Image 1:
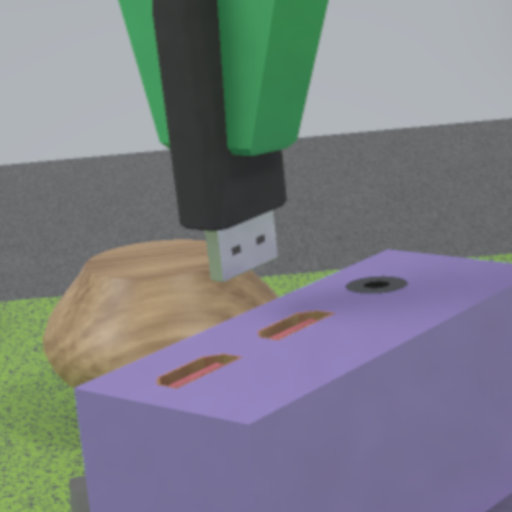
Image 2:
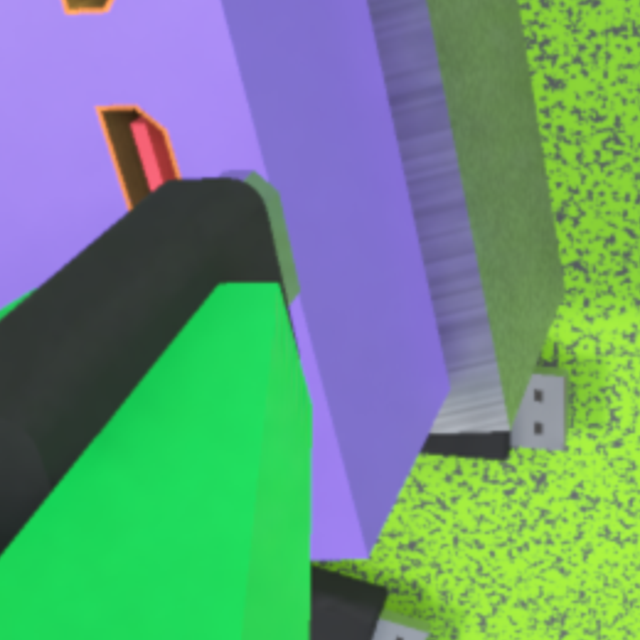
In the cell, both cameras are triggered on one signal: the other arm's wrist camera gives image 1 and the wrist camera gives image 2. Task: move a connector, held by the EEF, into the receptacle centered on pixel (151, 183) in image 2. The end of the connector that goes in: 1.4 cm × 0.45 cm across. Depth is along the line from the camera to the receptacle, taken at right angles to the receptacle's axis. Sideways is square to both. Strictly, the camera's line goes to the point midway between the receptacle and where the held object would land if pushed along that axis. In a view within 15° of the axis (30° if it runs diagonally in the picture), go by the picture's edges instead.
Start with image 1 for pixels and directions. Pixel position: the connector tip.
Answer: (240, 268)
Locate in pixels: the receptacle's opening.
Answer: (292, 324)
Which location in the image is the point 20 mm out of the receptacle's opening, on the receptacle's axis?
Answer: (283, 200)
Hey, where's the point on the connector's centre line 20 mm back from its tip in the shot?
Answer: (226, 147)
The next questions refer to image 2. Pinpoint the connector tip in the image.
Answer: (266, 241)
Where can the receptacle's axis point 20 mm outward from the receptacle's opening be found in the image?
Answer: (51, 274)
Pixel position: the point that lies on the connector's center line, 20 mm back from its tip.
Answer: (179, 337)
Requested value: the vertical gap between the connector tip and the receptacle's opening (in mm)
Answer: 6.9
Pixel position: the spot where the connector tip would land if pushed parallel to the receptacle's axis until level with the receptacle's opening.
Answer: (291, 212)
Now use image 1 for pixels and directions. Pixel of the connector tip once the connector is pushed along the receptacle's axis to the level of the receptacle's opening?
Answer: (244, 309)
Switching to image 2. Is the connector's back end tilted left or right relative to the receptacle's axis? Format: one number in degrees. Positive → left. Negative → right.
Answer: 1.3
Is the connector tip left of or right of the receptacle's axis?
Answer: right
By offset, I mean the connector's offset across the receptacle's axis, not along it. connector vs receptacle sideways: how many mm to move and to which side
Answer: 10.7 mm, left
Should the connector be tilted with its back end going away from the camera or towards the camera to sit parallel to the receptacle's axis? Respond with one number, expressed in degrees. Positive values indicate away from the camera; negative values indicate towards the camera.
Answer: 1.7
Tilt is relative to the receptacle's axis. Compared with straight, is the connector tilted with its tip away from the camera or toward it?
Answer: It's tilted with its tip away from the camera.
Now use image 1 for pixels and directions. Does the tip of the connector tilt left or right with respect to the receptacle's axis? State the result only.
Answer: right
